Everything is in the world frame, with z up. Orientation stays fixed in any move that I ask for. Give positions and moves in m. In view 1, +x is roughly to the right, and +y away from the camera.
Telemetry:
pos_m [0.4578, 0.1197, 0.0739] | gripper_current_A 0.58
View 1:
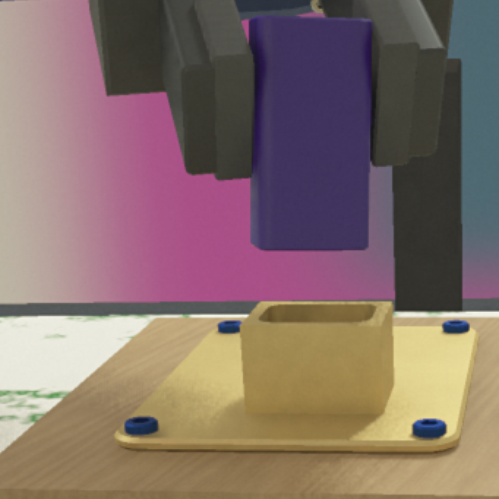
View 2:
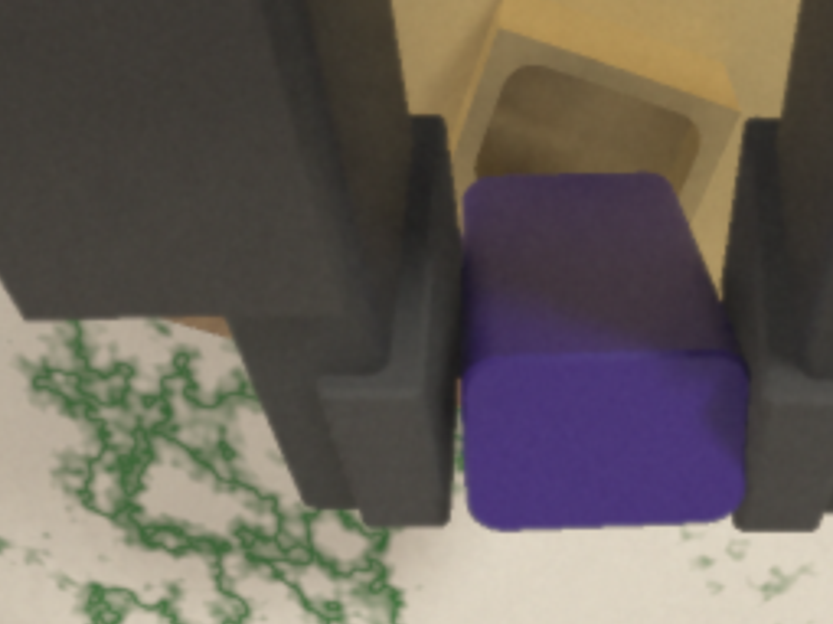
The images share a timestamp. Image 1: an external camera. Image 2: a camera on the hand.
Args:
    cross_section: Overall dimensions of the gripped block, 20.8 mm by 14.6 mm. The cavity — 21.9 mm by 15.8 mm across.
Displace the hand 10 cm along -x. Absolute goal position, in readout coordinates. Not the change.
[0.3578, 0.1197, 0.0739]
